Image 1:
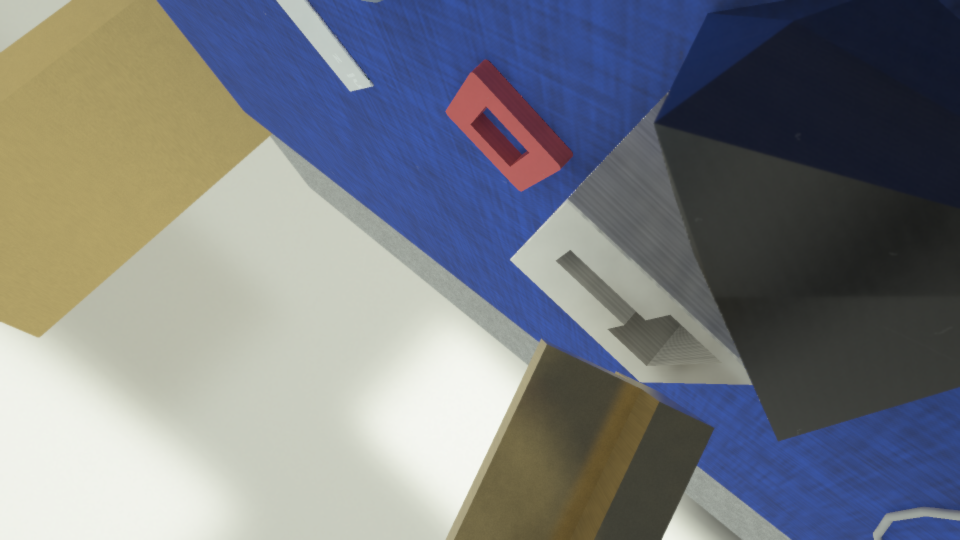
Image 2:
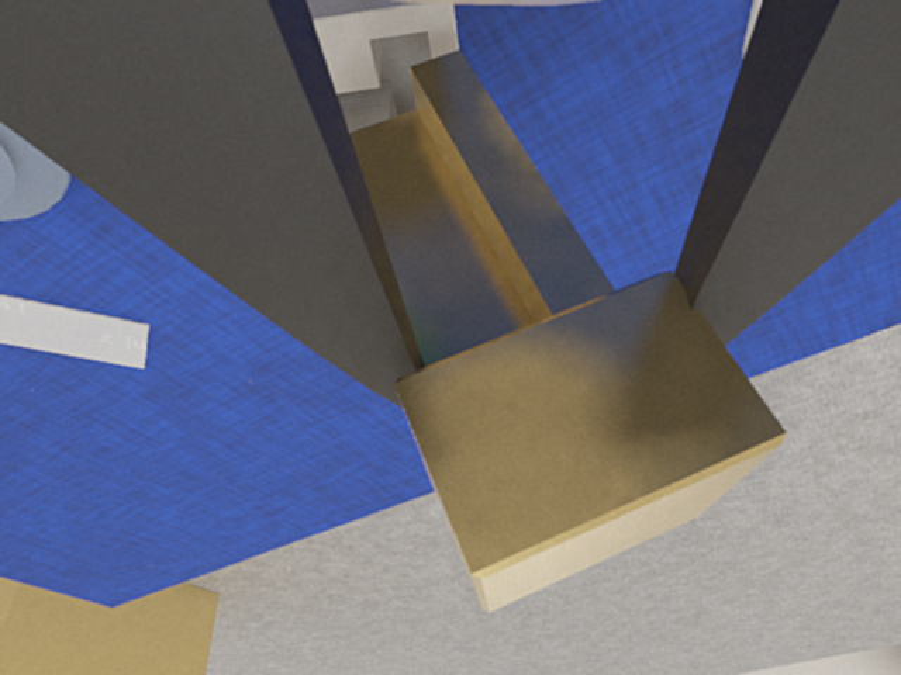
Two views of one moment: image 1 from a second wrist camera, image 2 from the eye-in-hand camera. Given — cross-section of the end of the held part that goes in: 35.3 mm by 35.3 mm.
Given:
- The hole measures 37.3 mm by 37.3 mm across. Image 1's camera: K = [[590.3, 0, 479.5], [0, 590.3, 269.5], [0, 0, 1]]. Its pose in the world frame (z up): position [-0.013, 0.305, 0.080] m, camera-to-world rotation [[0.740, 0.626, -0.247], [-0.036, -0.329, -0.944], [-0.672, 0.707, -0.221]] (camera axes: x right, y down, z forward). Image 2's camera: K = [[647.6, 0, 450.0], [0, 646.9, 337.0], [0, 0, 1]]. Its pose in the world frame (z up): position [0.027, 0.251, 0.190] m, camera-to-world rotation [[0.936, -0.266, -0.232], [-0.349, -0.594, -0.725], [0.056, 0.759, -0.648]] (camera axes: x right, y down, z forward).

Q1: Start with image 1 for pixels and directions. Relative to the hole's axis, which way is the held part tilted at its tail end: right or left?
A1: Right
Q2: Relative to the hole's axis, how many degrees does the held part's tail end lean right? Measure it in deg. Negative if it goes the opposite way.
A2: +14.3
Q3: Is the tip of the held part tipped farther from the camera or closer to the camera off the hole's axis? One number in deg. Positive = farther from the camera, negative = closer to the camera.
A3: -16.5
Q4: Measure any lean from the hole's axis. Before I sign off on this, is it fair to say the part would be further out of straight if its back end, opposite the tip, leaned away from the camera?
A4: Yes
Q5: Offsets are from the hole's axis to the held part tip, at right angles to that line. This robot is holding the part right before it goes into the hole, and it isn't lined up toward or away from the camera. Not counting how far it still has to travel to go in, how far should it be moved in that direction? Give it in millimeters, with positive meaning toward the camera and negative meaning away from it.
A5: +1.4 mm
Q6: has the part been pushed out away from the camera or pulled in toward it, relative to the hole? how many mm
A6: pushed out away from the camera, 1.4 mm
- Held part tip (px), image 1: [613, 374]
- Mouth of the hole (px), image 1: [620, 309]
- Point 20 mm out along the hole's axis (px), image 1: [566, 373]
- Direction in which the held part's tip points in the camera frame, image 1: [0.43, -0.90, 0.01]
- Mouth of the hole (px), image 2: [368, 112]
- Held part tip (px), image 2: [398, 133]
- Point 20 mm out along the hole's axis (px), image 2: [365, 156]
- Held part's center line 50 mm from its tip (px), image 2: [479, 287]
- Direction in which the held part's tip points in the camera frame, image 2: [-0.38, -0.80, 0.46]
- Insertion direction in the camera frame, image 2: [-0.06, -0.76, 0.65]
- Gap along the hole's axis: 12.6 mm
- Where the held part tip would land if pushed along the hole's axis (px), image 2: [398, 106]
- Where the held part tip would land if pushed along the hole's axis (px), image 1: [647, 333]
